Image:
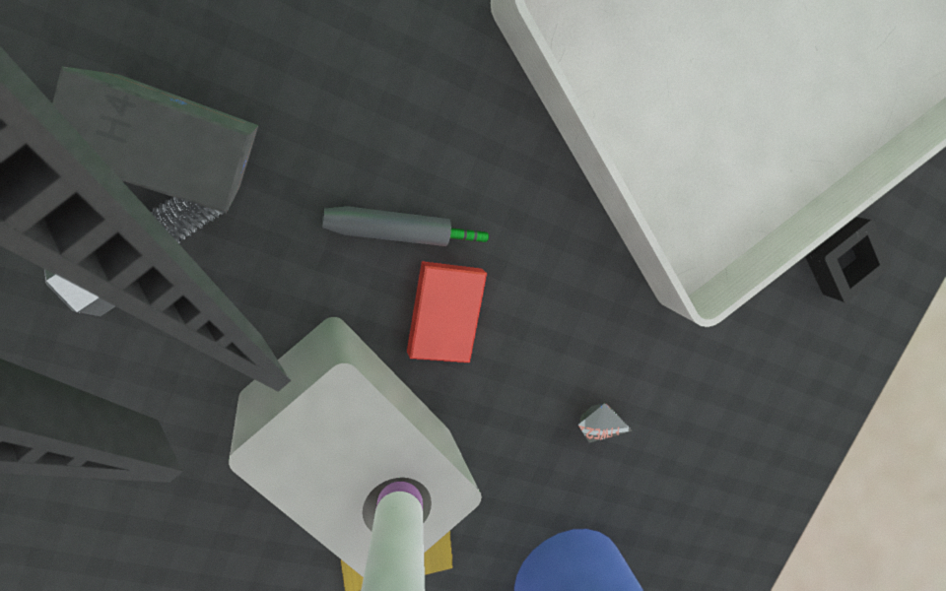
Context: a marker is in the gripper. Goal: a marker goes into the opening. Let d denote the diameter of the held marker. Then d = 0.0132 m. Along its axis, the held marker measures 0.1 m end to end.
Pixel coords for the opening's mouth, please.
(397, 508)
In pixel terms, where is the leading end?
(400, 502)
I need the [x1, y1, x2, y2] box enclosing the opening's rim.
[362, 477, 431, 538]
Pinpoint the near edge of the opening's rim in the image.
(389, 479)
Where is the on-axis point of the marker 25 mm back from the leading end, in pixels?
(397, 535)
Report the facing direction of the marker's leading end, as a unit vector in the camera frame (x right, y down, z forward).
[-0.09, -0.02, 1.00]
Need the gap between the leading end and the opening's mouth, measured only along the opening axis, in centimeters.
0.2
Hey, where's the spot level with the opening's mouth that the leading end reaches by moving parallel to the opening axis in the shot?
(398, 498)
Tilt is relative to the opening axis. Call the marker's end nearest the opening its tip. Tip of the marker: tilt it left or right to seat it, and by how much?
Left by 7°
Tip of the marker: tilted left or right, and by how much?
Right by 7°
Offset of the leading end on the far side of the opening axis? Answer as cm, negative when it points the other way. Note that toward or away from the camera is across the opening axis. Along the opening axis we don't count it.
-0.3
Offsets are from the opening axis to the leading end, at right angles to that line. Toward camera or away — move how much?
3 mm away from the camera.
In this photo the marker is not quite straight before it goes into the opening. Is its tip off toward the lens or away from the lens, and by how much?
Away from the lens, 18°
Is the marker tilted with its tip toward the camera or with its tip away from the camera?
It's tilted 18° with its tip away from the camera.
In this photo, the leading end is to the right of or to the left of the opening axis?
Right
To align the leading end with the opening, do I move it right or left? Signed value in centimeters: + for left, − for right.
0.1
